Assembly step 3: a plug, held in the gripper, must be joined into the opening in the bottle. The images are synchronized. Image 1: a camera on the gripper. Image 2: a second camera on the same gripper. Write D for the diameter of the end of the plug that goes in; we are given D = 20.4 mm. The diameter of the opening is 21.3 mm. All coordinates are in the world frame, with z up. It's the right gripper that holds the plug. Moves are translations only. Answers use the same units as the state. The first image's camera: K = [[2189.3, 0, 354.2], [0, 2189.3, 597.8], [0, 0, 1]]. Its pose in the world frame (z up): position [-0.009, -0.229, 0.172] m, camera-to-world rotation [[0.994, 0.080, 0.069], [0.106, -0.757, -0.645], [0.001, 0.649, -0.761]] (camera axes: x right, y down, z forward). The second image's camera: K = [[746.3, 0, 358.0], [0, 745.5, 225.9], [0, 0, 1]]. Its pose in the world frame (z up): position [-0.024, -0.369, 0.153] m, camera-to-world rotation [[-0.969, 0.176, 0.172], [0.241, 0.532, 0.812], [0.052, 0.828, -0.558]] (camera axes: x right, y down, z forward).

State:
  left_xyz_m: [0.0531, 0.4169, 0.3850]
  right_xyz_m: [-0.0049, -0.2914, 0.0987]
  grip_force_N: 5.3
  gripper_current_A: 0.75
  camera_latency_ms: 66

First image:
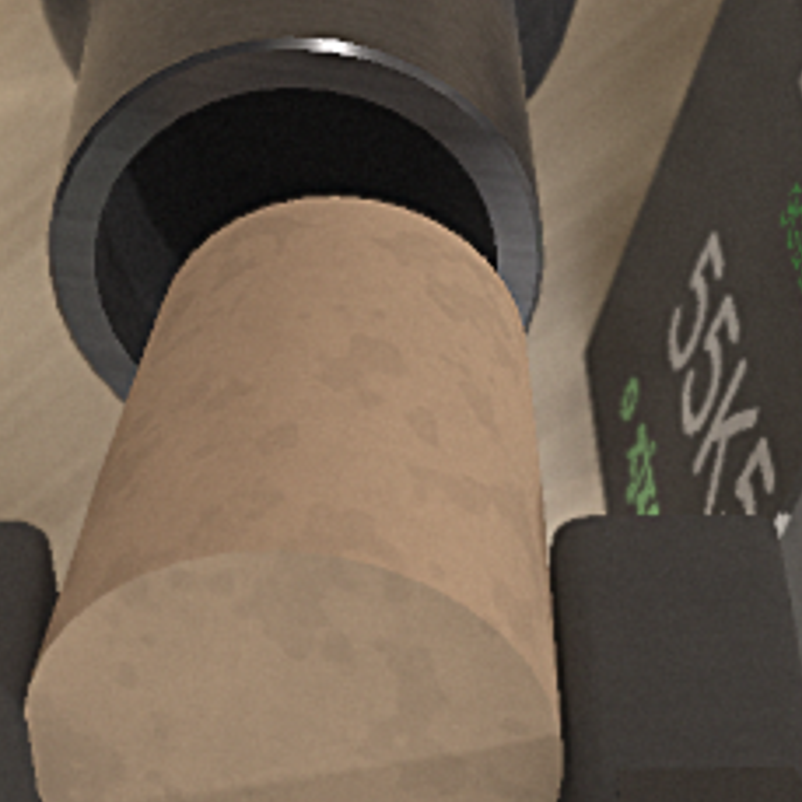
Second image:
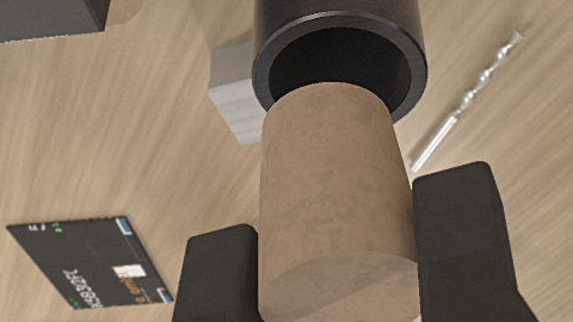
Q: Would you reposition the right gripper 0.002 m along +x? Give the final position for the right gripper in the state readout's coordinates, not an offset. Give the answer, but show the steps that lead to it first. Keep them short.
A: Now at [-0.0049, -0.2914, 0.0987]
Move by [0.0020, 0.0000, 0.0000]
x: -0.0049 + 0.0020 = -0.0029
y: -0.2914 + 0.0000 = -0.2914
z: 0.0987 + 0.0000 = 0.0987
Answer: [-0.0029, -0.2914, 0.0987]
